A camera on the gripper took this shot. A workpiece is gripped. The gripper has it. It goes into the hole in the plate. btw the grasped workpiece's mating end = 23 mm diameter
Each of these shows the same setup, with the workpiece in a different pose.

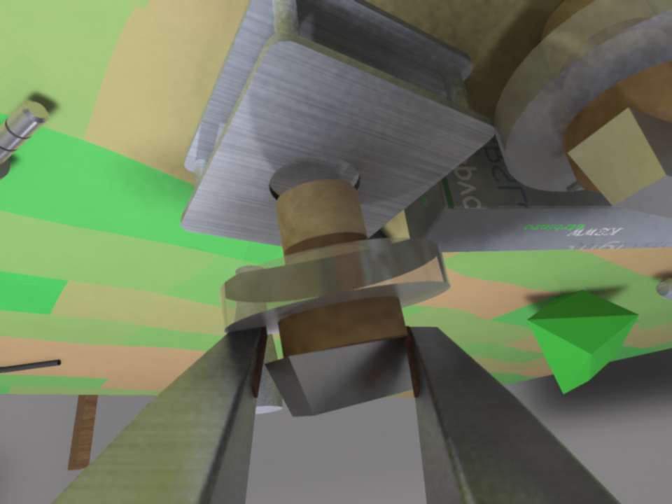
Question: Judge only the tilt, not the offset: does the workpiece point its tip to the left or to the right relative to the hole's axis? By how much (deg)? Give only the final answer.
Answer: 5° left
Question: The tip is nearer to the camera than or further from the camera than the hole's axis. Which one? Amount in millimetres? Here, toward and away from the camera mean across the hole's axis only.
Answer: 2.2 mm further
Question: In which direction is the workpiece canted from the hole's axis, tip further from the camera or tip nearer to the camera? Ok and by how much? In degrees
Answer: 11° nearer
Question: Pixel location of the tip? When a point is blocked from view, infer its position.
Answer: (315, 197)
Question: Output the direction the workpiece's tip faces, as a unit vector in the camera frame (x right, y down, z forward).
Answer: [-0.19, -0.95, 0.26]

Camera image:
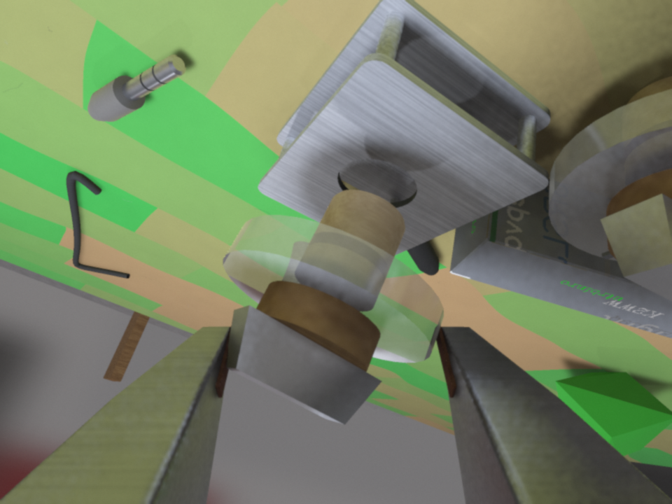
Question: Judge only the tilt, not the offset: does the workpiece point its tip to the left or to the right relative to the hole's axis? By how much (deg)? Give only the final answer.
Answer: 10° right
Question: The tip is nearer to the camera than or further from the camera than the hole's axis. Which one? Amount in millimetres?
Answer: 4.1 mm nearer
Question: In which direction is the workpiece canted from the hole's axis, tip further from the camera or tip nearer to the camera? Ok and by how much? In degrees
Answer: 1° nearer
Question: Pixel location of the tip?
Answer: (368, 214)
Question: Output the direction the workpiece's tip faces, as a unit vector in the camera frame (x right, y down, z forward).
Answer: [0.40, -0.83, 0.40]

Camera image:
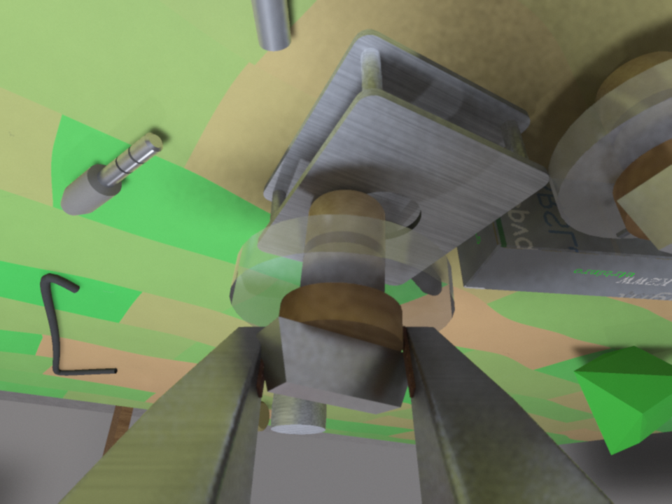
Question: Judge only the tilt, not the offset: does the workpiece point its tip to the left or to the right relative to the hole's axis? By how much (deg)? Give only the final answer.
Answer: 3° right
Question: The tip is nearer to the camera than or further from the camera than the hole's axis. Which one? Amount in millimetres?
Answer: 4.0 mm nearer
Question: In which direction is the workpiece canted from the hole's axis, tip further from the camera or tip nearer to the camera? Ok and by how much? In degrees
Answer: 1° further
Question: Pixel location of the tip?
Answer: (347, 213)
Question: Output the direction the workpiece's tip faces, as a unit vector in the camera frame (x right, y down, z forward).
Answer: [0.06, -0.84, 0.54]

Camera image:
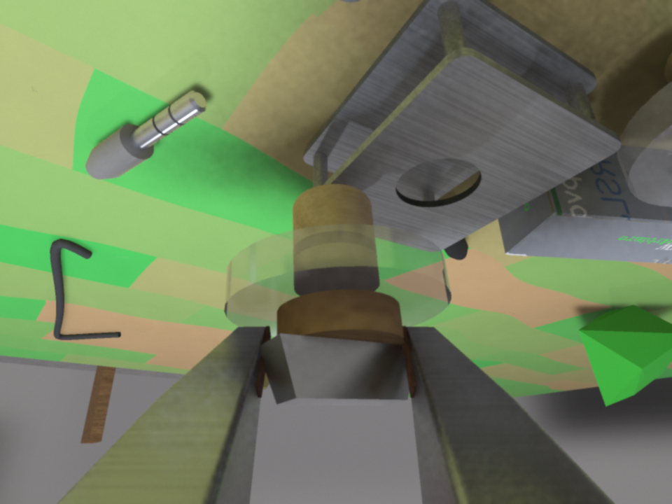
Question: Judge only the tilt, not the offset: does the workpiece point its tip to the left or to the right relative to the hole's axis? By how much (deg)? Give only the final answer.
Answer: 2° left
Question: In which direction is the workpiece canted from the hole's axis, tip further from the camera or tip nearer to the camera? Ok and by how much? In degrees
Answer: 1° nearer
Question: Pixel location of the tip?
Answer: (331, 205)
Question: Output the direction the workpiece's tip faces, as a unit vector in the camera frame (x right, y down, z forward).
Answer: [-0.06, -0.90, 0.43]

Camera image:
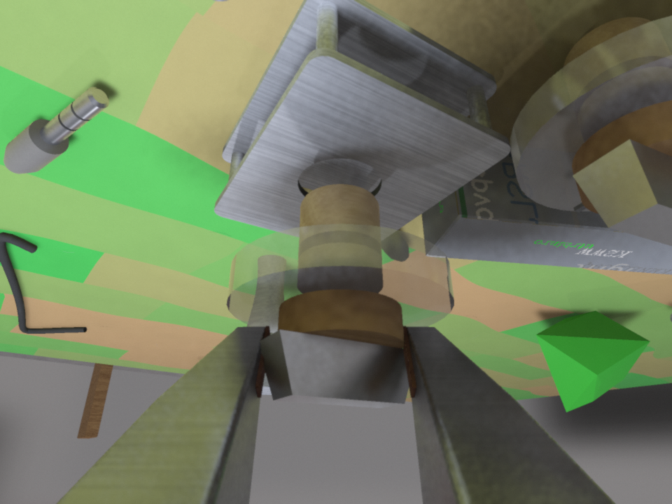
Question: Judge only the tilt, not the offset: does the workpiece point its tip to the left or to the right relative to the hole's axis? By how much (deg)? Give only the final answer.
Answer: 0°
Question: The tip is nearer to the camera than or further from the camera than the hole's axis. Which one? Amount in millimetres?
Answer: 0.4 mm further
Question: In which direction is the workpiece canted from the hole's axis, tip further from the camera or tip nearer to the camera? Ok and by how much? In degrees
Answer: 0°
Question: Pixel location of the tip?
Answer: (339, 205)
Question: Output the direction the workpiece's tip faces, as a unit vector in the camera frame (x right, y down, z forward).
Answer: [0.00, -0.90, 0.44]

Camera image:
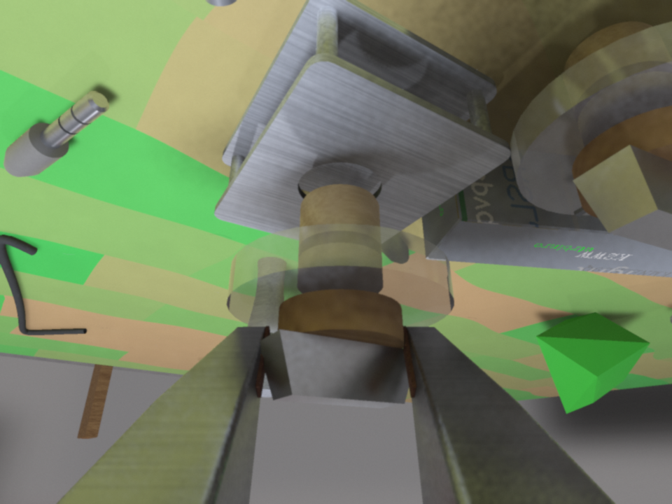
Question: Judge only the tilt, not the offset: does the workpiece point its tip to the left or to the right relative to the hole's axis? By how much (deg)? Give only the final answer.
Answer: 0°
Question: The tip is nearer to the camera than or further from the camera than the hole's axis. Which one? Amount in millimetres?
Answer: 0.0 mm
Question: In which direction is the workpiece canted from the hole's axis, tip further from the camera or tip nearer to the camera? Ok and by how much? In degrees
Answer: 0°
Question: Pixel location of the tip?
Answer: (339, 205)
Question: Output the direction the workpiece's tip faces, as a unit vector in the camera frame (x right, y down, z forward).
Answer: [0.00, -0.90, 0.44]

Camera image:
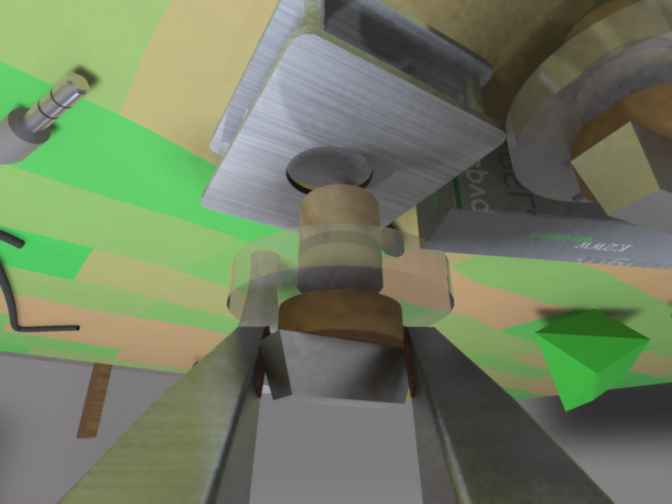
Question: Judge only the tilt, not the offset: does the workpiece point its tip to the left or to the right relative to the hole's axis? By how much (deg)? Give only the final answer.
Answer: 0°
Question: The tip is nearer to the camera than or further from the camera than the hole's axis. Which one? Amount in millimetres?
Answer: 5.6 mm further
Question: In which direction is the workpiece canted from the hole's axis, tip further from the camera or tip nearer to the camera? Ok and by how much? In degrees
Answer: 0°
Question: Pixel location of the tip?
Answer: (339, 205)
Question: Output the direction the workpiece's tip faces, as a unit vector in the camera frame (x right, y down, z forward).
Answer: [0.00, -0.90, 0.44]

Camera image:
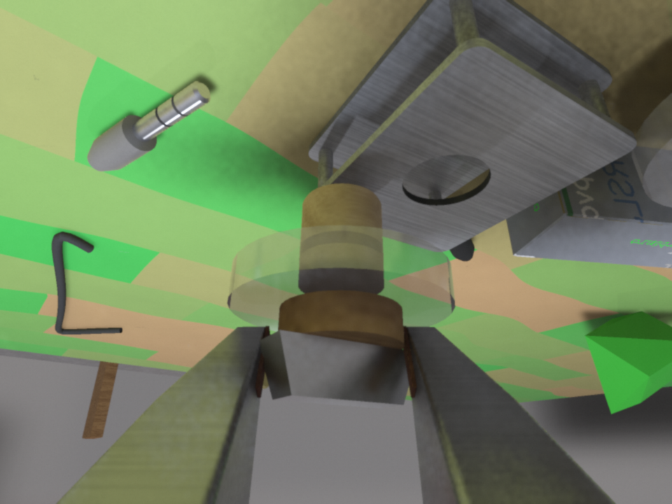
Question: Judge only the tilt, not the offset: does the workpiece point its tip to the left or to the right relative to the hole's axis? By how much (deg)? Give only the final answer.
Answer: 1° right
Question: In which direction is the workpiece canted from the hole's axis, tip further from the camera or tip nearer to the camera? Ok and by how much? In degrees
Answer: 1° nearer
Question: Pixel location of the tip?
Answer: (341, 204)
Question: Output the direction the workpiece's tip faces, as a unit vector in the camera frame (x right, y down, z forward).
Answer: [0.01, -0.91, 0.43]
